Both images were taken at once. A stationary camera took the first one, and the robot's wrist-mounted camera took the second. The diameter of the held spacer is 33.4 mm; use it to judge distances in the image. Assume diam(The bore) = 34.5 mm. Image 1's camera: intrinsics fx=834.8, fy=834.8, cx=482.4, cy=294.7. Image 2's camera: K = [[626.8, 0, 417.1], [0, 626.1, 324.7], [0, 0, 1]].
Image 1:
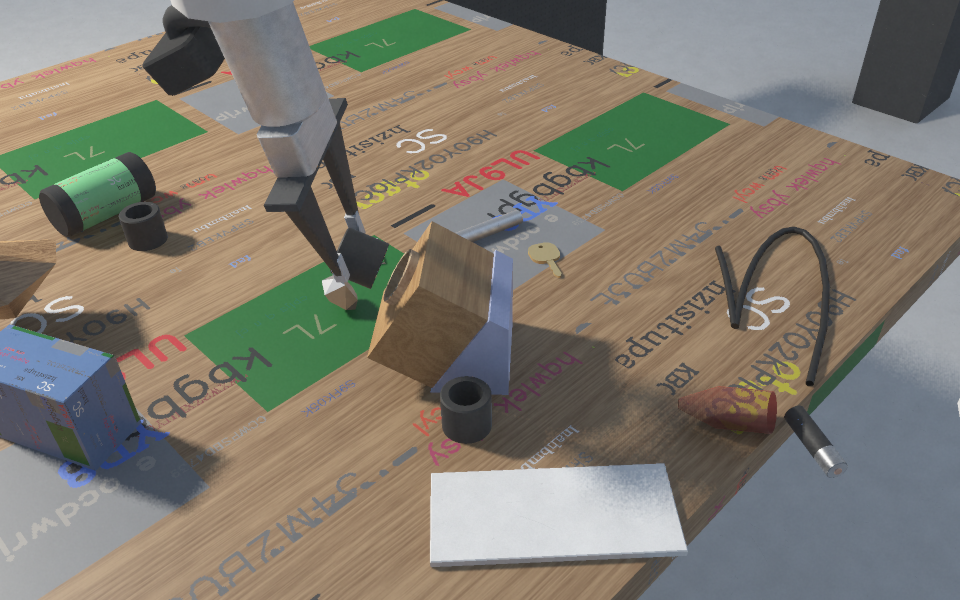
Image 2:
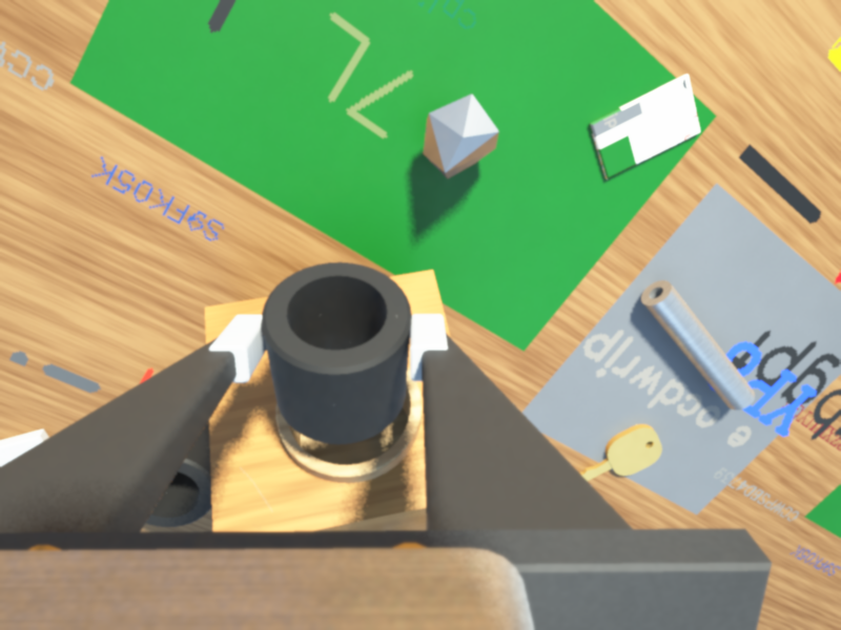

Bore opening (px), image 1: [397, 275]
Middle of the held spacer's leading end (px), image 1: [380, 266]
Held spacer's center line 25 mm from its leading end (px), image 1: [345, 252]
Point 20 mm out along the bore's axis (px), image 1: [371, 261]
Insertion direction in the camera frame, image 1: [0.86, 0.44, 0.28]
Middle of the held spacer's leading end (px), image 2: [341, 387]
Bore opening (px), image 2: [348, 404]
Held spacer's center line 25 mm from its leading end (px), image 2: [338, 324]
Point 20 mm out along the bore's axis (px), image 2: [341, 373]
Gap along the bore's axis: 13.2 mm
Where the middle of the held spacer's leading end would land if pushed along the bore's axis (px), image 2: [346, 407]
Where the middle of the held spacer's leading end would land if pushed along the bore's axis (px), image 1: [397, 275]
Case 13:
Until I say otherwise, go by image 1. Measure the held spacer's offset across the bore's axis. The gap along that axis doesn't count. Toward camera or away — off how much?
1.0 mm toward the camera.
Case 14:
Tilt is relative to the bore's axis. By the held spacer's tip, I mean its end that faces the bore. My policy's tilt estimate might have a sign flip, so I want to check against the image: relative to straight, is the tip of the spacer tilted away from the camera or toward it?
The tip is tilted toward the camera.
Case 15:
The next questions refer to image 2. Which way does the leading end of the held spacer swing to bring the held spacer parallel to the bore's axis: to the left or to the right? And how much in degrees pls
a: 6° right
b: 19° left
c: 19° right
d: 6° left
a
